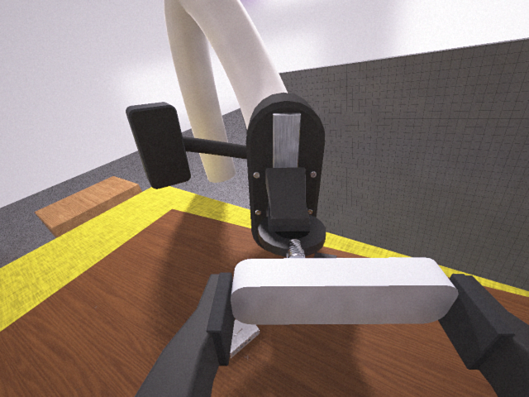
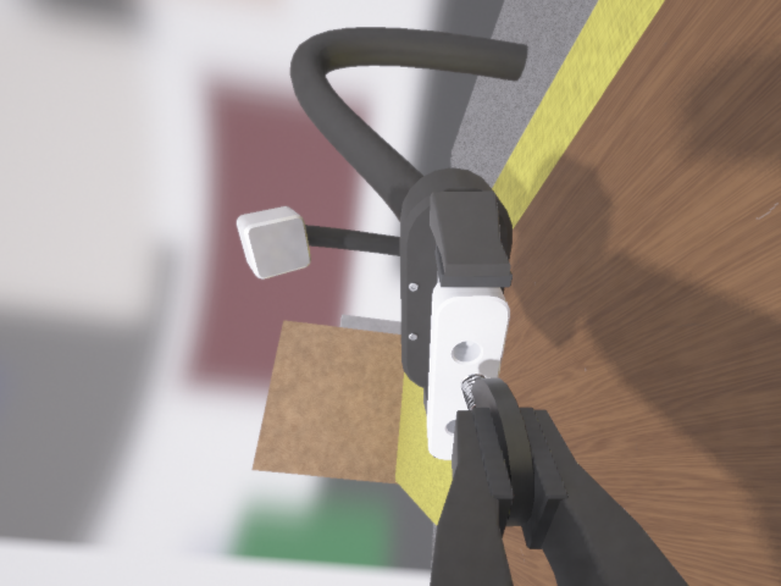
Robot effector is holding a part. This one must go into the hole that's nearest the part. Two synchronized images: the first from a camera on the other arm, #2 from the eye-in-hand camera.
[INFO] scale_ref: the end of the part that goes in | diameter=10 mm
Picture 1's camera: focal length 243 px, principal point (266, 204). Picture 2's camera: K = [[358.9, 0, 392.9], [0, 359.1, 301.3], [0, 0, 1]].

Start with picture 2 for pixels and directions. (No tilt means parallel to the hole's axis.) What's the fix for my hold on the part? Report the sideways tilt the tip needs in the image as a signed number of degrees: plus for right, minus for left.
5.1°
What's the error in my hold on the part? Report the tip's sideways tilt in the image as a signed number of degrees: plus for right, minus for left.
-5.1°
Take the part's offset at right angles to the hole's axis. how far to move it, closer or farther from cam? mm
closer, 6 mm
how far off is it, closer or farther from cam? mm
farther, 6 mm
